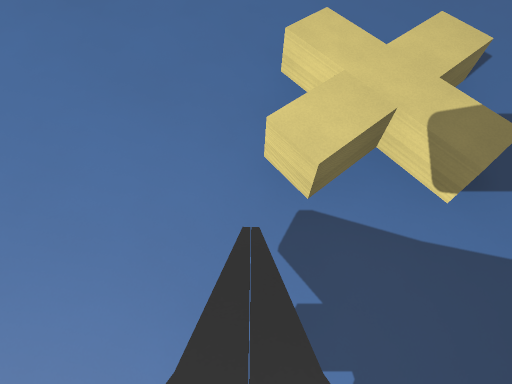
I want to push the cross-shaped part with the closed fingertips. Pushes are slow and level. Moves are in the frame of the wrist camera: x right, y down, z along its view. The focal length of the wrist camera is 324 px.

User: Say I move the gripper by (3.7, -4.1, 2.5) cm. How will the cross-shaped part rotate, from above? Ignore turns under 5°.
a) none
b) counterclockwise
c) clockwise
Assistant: a

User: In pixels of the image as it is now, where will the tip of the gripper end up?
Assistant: (343, 135)
